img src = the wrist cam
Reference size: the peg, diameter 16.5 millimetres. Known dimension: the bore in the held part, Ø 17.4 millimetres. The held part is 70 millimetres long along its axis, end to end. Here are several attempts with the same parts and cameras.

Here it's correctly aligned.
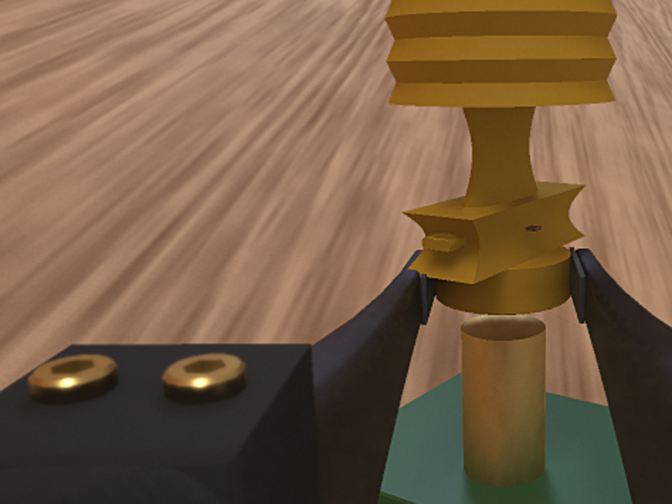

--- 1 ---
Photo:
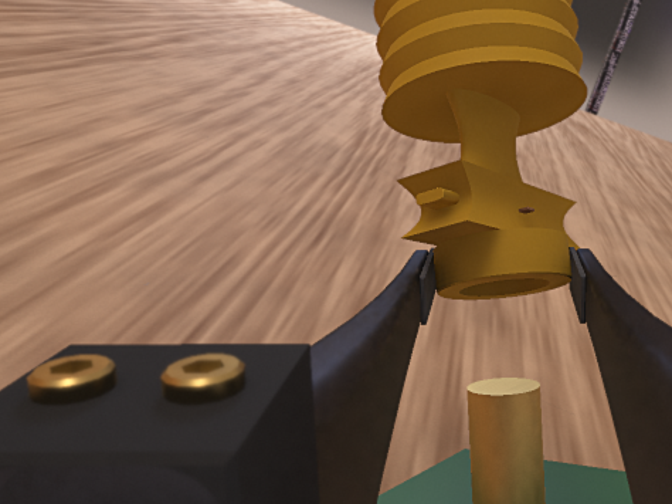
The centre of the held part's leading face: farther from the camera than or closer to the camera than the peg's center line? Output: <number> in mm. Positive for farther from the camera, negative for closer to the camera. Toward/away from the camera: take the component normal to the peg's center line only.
-27
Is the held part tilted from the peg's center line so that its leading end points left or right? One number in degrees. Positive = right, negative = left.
4
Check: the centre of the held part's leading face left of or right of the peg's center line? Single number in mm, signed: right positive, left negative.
1
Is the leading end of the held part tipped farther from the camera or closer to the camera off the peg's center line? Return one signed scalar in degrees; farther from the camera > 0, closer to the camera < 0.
-16
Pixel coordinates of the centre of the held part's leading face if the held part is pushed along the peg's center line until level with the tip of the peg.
x=510, y=418

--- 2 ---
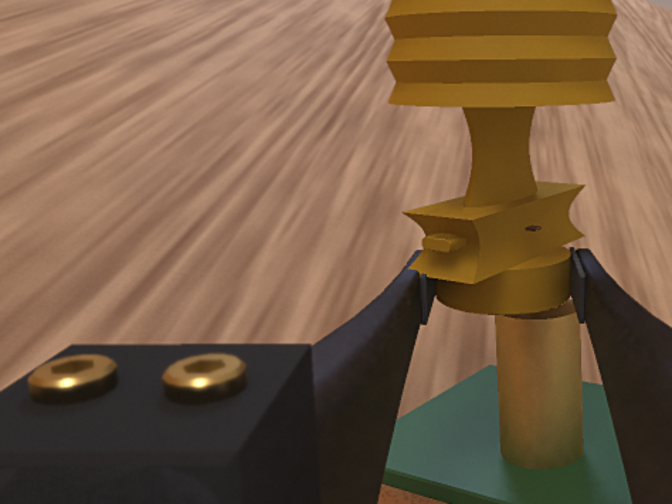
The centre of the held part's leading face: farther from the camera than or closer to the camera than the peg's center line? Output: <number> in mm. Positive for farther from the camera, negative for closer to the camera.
0
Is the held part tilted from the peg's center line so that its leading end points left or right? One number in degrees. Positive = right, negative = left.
-2
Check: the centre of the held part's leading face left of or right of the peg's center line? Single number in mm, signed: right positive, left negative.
-7
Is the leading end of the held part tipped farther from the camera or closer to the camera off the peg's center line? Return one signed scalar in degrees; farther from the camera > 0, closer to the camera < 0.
1
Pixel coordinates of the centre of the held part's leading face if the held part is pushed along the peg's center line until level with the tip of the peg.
x=503, y=307

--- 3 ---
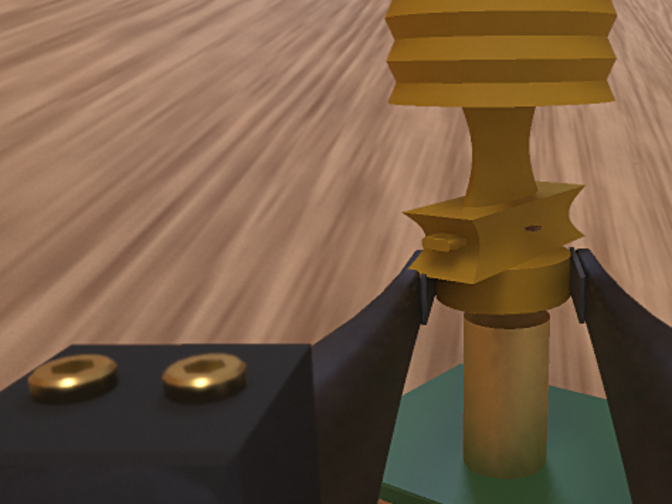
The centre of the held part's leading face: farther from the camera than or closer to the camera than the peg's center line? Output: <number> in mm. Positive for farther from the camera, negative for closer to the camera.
3
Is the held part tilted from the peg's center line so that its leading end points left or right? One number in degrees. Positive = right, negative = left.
1
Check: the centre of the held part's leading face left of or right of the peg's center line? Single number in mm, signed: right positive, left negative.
-1
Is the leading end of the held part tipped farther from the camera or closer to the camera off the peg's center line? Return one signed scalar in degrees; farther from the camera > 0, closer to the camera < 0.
0
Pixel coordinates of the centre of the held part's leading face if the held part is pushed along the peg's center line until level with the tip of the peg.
x=502, y=310
